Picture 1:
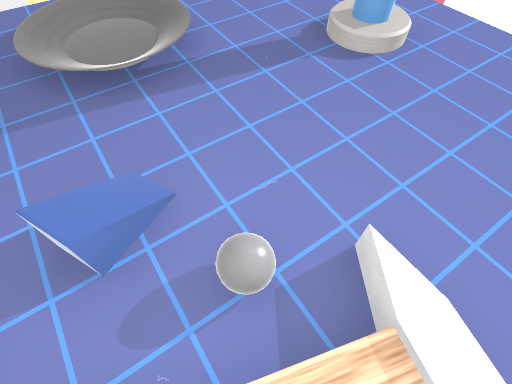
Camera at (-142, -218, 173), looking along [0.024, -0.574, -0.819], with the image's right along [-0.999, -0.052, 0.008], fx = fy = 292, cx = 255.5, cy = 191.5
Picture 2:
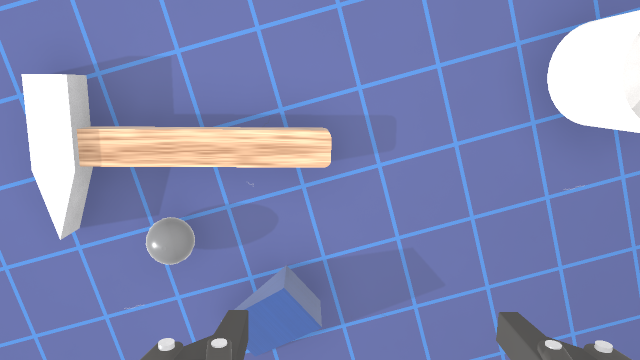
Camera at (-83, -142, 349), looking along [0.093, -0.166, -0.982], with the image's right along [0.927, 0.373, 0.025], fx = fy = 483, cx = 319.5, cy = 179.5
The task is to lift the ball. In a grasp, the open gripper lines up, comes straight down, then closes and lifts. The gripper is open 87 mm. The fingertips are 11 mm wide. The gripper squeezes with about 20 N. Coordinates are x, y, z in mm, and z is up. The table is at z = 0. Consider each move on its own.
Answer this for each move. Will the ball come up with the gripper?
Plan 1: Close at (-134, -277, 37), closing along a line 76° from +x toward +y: No
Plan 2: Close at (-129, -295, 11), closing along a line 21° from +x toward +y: No
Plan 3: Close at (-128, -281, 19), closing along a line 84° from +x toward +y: Yes
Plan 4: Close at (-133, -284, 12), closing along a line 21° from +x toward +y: Yes
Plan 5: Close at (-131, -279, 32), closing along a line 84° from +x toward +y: No
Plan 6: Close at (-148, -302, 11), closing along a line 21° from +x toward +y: No
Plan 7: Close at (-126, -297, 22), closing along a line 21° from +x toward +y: No
